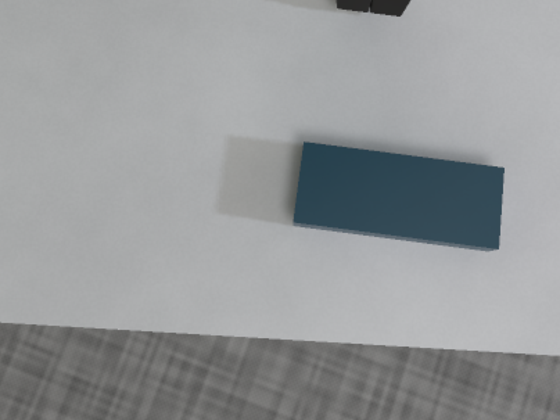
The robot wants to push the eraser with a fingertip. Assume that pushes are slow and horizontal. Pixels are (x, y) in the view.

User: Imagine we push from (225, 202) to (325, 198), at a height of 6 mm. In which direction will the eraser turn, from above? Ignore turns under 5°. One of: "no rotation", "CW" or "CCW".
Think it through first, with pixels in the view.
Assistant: In the view, it goes mostly right.
The center of mass is at (397, 197).
The push's line passes through the center of mass.
Pushing right, through the center of mass, slides it with almost no turn.
Answer: no rotation
